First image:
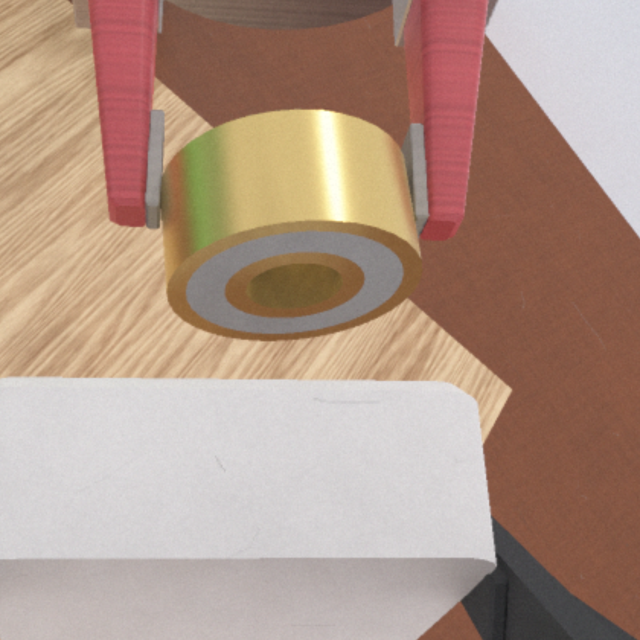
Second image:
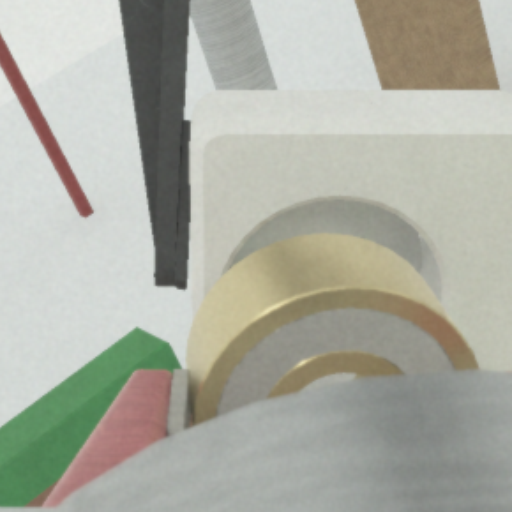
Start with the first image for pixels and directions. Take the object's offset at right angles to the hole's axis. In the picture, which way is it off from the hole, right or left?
right
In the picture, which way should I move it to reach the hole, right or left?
left
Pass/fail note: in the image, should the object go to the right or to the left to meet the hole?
To the left
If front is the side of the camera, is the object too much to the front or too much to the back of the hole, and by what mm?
Too much to the front, 4.9 mm.
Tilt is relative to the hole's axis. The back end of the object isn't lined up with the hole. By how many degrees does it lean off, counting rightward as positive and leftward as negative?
-4°
